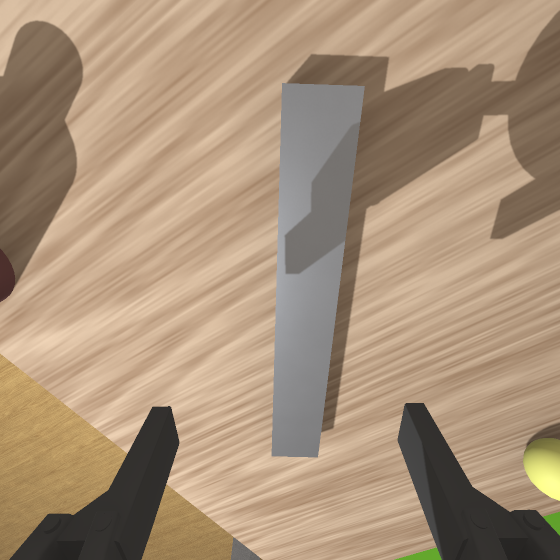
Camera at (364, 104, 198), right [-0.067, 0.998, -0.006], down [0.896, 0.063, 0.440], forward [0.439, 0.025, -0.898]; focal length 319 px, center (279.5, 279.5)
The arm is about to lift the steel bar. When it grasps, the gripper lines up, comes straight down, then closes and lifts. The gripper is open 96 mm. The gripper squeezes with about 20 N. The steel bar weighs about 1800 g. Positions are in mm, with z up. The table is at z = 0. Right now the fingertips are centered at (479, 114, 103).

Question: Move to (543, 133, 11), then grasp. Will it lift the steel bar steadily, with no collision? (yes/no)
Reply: no

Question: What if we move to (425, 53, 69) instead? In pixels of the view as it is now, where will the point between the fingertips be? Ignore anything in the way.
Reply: (158, 269)

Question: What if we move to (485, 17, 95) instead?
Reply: (70, 409)

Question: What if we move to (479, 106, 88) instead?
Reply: (268, 395)

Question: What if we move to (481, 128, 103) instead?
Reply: (319, 428)

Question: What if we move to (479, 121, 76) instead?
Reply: (299, 379)

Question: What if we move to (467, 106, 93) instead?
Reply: (271, 386)

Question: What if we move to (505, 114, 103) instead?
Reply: (283, 464)

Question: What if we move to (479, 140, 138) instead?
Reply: (367, 516)
